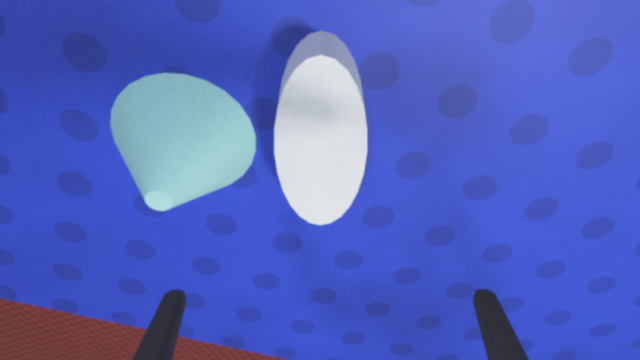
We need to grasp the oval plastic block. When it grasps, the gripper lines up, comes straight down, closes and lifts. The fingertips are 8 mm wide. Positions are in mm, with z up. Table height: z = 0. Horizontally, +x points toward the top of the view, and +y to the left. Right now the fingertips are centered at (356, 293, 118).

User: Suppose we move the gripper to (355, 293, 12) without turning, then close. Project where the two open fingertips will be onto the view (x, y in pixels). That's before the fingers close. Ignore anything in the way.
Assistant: (236, 115) and (420, 114)

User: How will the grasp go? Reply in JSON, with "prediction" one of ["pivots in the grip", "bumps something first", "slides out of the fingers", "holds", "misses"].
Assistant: {"prediction": "holds"}
